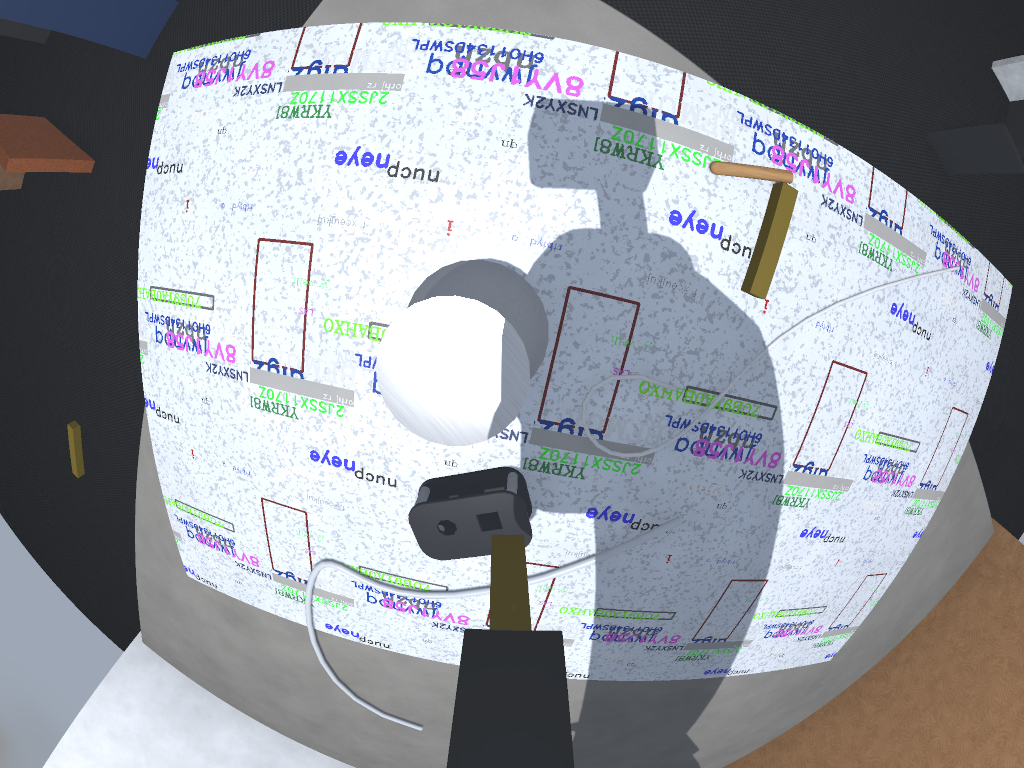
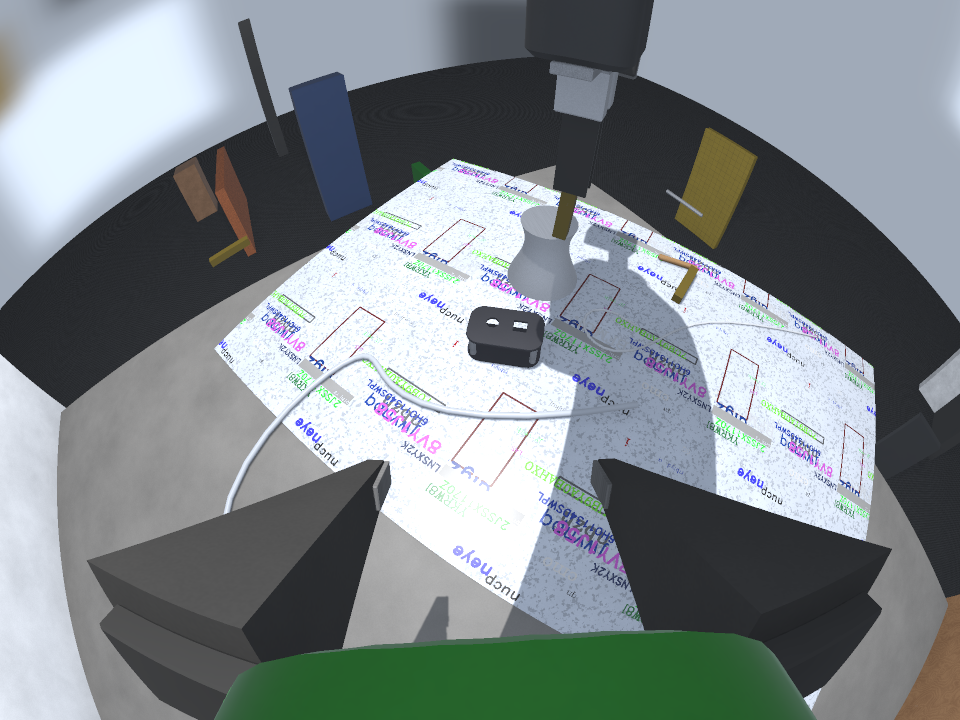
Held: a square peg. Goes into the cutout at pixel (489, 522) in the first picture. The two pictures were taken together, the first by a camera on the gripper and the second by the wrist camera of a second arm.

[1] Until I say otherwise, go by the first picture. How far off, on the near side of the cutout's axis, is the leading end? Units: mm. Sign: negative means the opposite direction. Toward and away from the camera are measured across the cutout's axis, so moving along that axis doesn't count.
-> 40
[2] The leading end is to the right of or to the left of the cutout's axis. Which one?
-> Right
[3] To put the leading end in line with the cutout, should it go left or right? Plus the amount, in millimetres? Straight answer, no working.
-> Left, 8 mm
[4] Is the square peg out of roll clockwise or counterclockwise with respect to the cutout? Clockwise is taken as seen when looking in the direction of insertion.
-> Clockwise
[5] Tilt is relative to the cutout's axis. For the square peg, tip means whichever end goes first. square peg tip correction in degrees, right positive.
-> 3
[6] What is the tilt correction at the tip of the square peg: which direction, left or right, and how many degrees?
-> Right, 3°
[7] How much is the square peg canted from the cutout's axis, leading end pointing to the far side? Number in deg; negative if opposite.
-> 1
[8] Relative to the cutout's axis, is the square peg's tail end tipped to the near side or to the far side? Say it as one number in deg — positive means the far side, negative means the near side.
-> -1
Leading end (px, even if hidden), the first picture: (507, 546)
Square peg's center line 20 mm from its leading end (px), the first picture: (508, 593)
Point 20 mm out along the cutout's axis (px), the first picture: (485, 549)
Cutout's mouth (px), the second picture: (520, 326)
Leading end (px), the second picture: (560, 235)
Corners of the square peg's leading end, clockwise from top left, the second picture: (555, 229), (567, 233), (564, 240), (552, 236)
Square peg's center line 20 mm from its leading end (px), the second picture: (565, 212)
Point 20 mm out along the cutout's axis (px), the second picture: (522, 308)
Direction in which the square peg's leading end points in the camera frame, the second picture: [-0.04, 0.54, 0.84]
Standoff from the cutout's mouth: 63 mm
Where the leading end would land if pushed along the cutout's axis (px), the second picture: (549, 296)
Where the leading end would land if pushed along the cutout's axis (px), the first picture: (513, 450)
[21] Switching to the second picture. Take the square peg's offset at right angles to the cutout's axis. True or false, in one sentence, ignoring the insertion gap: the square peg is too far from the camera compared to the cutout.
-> True, it is too far from the camera.
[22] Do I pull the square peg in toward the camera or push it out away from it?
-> Pull it in toward the camera, 35 mm.
